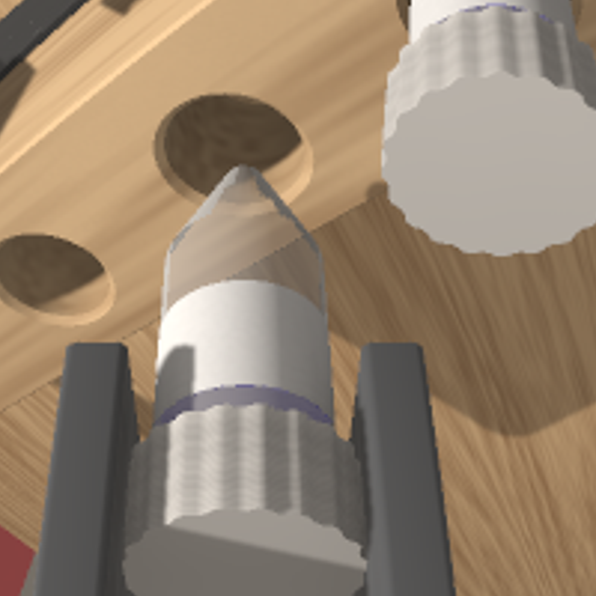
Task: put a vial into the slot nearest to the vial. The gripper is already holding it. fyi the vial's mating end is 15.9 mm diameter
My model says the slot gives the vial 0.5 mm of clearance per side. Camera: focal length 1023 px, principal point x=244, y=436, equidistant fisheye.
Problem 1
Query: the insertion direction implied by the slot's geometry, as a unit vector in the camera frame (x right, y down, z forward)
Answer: [0.14, -0.82, 0.55]
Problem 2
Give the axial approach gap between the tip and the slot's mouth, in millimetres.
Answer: 7.8 mm
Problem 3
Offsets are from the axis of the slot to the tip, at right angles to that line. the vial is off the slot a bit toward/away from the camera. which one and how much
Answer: toward, 4.0 mm
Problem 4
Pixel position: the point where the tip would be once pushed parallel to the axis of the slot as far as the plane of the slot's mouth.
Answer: x=253, y=135
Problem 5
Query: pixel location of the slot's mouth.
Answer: x=232, y=157
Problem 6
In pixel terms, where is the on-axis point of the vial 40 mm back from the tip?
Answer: x=244, y=481
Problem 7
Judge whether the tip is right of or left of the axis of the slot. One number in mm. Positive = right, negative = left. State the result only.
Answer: 1.8
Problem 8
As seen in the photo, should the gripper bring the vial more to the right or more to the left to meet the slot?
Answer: It should bring it more to the left.
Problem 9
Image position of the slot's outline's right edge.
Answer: x=302, y=172
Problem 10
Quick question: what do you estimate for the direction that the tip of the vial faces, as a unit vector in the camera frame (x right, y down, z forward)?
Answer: [0.00, -0.80, 0.60]
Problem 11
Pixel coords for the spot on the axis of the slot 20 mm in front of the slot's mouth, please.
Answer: x=205, y=279
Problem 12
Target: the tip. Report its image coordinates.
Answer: x=244, y=179
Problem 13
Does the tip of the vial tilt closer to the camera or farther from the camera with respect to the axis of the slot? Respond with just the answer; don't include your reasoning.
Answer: farther
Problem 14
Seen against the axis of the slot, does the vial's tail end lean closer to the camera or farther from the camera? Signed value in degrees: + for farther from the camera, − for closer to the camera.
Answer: -4
